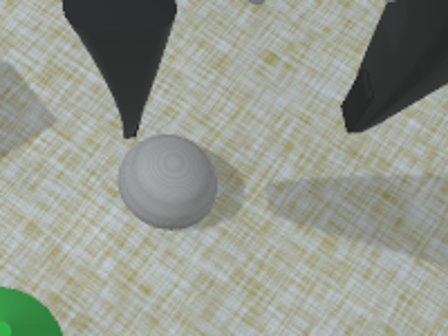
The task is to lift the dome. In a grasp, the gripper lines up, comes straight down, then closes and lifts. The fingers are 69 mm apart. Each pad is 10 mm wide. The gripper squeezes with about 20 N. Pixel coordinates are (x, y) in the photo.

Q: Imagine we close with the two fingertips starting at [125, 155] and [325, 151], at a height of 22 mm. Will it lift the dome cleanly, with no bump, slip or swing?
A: No
